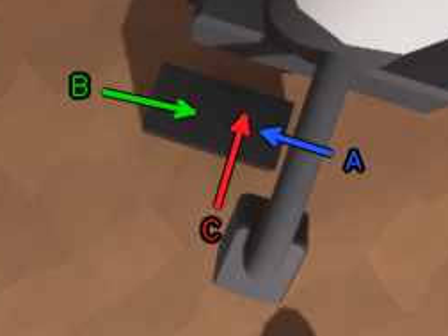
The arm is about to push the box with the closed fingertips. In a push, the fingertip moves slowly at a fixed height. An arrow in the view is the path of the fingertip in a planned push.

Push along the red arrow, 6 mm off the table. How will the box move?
It slides, and turns counterclockwise by about 35° (seen from above).
